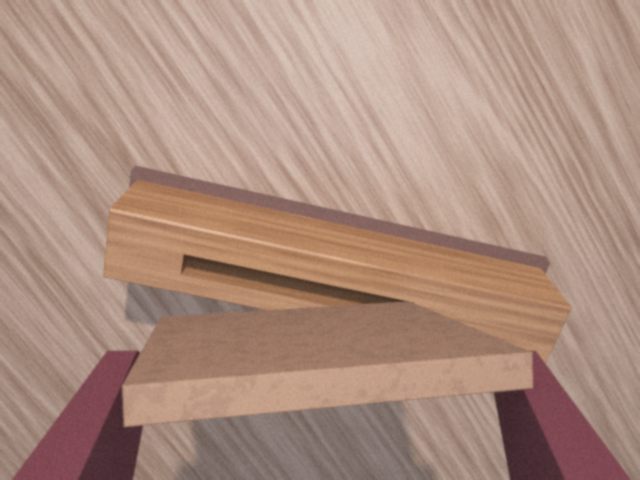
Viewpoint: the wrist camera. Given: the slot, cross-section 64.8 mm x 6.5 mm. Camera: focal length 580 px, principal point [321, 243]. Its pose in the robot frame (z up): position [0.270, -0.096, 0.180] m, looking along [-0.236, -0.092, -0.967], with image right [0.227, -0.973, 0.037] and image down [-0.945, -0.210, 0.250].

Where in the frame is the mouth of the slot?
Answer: [298, 288]
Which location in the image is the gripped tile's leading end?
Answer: [290, 320]
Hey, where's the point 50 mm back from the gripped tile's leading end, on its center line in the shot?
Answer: [327, 369]
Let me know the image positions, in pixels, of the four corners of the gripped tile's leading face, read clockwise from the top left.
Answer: [160, 316], [409, 301], [410, 323], [161, 340]
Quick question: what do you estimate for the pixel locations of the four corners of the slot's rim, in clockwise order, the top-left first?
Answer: [183, 253], [414, 302], [407, 321], [180, 275]
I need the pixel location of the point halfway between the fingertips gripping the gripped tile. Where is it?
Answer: [321, 367]
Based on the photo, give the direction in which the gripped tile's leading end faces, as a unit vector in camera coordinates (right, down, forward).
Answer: [-0.18, -0.04, 0.98]
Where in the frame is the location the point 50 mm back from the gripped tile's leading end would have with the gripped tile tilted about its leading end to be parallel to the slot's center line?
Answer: [276, 466]
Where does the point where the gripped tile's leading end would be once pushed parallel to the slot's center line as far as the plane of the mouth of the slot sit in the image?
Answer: [292, 295]
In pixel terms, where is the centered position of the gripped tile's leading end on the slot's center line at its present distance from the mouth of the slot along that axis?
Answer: [296, 313]
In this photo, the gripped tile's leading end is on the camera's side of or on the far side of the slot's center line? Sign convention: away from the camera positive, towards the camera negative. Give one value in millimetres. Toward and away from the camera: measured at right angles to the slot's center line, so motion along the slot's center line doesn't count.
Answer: 2
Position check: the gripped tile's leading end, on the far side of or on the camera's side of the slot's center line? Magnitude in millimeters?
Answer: Far side, 2 mm
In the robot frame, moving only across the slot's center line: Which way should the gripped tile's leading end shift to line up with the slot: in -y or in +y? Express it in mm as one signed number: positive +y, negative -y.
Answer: -1
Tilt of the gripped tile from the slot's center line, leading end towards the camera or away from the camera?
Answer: Away
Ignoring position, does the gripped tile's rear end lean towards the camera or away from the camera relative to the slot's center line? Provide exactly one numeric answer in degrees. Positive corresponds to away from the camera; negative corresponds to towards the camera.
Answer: -22
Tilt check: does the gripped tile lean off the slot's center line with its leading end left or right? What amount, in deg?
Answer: Left, 8 degrees
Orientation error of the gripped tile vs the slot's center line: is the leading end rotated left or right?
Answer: Left
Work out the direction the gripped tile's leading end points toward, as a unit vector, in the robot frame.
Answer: [-0.24, 0.10, -0.97]
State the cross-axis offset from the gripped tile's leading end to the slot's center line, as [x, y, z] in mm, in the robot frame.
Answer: [2.4, -1.1, 0.4]
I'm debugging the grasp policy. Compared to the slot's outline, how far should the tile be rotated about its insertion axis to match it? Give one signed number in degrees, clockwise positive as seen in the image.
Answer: 13°
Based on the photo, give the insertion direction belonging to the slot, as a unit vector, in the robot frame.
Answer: [0.16, 0.00, -0.99]
